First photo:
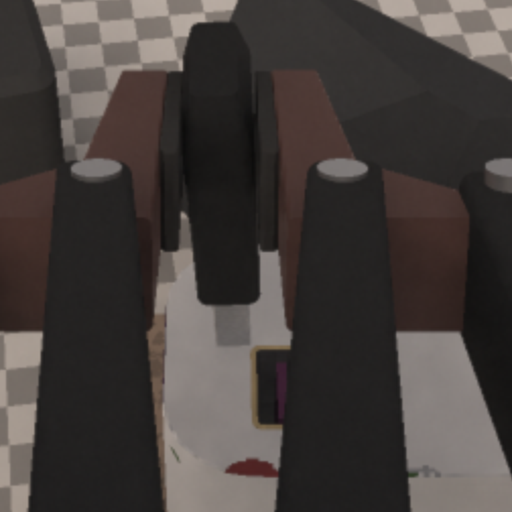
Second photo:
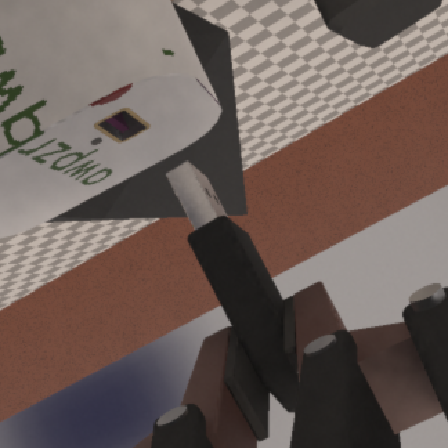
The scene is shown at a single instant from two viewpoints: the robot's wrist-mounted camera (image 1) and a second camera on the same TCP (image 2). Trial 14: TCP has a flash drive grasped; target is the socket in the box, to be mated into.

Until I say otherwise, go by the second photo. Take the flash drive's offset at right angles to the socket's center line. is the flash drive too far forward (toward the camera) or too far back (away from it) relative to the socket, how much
too far back, 2 mm
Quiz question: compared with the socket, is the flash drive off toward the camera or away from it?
Away from it
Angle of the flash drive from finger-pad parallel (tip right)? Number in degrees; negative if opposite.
-3
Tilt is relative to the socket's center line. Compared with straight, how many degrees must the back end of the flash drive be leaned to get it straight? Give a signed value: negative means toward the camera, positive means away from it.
+4°
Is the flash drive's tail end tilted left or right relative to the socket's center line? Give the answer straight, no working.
Right
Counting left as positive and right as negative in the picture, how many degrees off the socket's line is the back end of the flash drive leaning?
-2°
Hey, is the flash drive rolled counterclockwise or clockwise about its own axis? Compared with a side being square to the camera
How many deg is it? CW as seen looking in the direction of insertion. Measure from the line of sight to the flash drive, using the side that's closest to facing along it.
Counterclockwise, 9°
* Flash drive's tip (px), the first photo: x=233, y=309
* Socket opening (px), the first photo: x=276, y=386
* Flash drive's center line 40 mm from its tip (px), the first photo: x=216, y=93
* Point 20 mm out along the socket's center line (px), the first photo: x=280, y=288
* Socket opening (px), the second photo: x=123, y=125
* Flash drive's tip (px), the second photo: x=186, y=175
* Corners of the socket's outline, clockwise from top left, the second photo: x=96, y=124, x=123, y=109, x=147, y=127, x=122, y=141
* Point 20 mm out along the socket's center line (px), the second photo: x=170, y=228
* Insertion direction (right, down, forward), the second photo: [-0.42, -0.90, 0.09]
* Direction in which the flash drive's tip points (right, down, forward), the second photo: [-0.46, -0.87, 0.16]
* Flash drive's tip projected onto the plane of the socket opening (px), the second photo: x=158, y=114
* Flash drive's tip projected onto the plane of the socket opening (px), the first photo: x=232, y=366
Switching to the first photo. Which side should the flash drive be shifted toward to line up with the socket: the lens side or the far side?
the lens side
